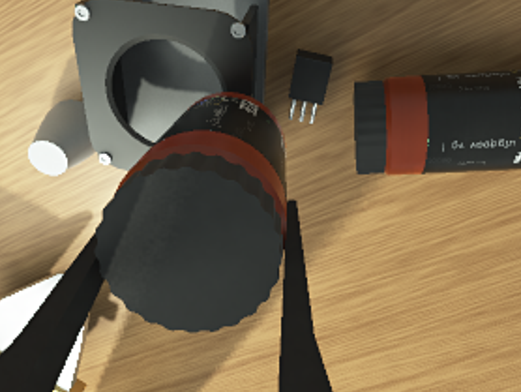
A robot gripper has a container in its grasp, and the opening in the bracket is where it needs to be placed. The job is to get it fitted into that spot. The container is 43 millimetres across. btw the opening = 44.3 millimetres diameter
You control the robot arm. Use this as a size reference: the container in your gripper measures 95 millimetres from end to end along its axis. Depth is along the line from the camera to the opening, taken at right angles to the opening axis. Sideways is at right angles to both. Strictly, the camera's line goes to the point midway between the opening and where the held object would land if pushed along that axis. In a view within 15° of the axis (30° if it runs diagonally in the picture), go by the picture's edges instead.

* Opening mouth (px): x=167, y=98
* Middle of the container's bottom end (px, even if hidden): x=231, y=147
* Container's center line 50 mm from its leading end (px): x=215, y=189
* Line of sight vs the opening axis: 27 degrees
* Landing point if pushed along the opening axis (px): x=235, y=135
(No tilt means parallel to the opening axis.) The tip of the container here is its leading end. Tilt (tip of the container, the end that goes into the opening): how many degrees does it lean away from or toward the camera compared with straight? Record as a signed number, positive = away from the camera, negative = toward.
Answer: 12°
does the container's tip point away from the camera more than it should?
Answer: yes
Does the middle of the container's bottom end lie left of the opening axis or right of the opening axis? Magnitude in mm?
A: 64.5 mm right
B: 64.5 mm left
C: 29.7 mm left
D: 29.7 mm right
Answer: D
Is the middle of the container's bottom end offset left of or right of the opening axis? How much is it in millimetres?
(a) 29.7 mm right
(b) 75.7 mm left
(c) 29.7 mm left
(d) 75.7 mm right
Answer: a
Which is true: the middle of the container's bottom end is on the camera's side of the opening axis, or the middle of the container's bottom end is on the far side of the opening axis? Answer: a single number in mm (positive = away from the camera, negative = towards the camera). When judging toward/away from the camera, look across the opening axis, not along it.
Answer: 0.3
